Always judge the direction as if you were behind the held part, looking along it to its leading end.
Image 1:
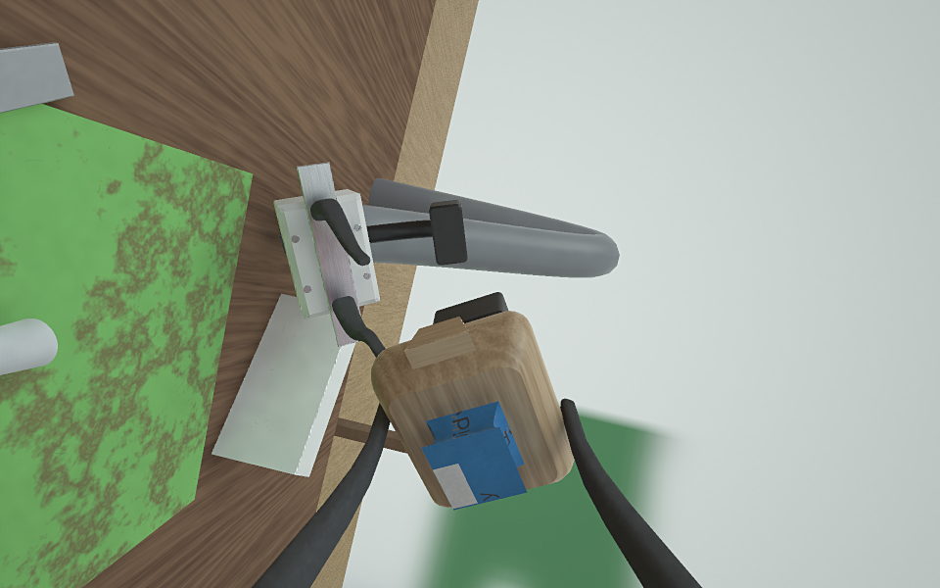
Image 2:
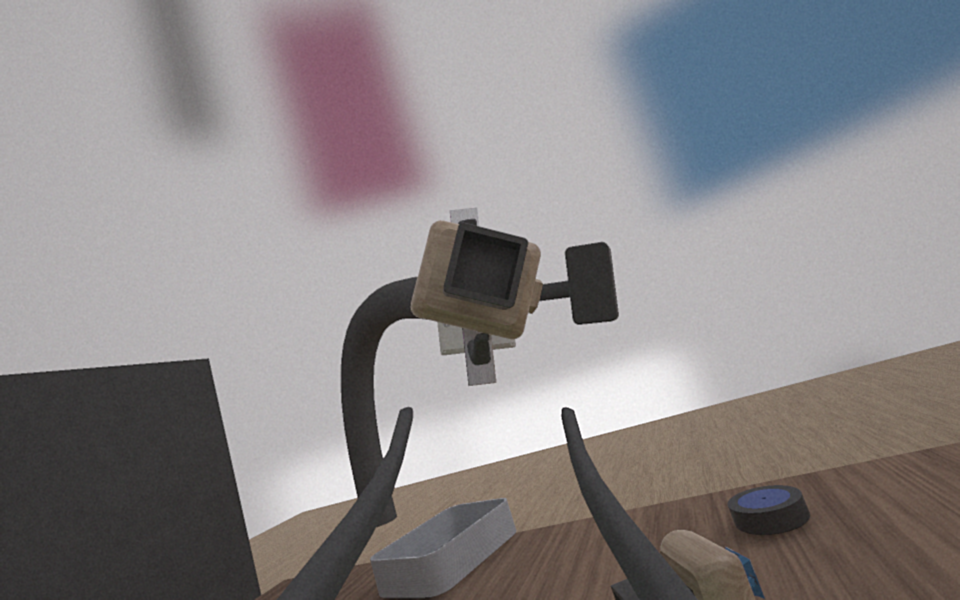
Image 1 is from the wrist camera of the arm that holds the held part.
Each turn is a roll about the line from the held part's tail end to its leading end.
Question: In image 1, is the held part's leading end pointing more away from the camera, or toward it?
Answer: away
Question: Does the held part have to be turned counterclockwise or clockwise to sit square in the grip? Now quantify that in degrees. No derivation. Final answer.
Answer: clockwise, 19 degrees
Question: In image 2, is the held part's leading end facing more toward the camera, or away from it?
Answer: toward
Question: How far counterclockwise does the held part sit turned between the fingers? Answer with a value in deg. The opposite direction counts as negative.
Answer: 19
